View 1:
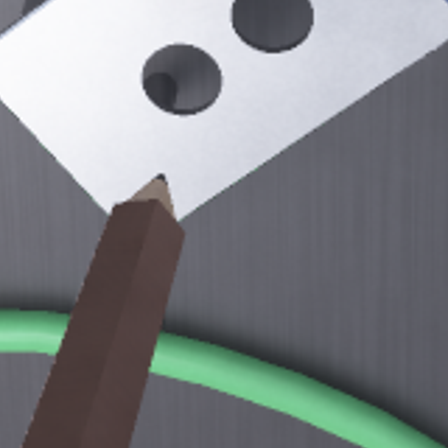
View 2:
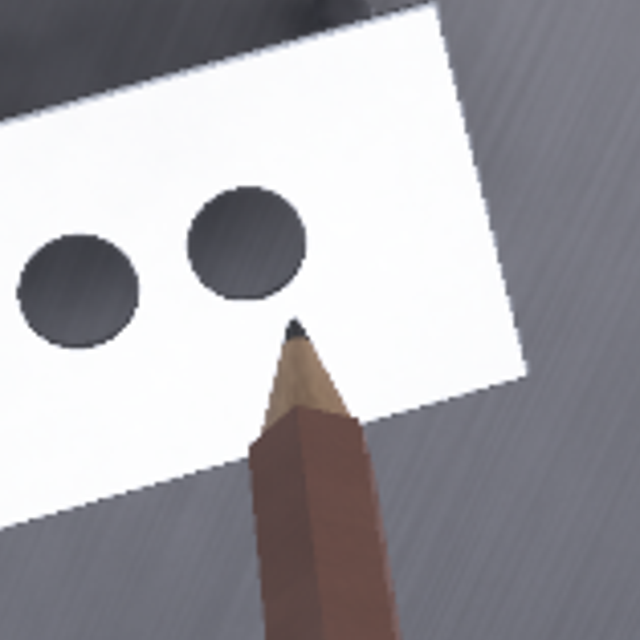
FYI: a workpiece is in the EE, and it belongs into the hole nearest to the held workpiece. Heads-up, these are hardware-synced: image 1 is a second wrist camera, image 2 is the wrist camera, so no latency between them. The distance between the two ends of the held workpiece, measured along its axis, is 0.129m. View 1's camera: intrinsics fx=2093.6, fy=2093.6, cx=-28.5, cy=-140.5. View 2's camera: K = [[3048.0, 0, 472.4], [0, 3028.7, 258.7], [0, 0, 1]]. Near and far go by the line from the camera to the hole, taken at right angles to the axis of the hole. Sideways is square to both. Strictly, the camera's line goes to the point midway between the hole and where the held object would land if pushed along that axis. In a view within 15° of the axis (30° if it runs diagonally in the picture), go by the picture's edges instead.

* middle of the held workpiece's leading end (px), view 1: (161,176)
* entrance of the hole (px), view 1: (181,79)
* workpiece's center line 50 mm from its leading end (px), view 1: (107,345)
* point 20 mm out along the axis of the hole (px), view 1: (171,158)
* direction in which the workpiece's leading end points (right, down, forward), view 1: [0.19, -0.17, 0.97]
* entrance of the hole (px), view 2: (247,244)
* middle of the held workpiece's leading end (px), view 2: (293,322)
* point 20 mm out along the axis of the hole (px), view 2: (274,312)
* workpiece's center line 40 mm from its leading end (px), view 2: (331,613)
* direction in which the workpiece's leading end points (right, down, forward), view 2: [-0.11, -0.46, 0.88]
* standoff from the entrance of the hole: 23.2 mm
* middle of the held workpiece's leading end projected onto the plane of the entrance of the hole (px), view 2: (259,241)
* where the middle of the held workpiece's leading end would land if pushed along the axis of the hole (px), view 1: (174,84)

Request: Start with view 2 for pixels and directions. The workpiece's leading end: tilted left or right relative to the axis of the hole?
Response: right

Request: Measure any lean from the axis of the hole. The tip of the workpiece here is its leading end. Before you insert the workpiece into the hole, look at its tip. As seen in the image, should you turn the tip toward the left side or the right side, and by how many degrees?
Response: The left side, 7 degrees

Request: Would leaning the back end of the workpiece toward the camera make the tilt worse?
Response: No

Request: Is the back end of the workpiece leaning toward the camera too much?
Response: No

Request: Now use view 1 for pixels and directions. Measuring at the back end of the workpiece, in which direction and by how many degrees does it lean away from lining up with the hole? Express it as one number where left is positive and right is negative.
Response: +3°

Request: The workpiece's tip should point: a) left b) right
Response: a
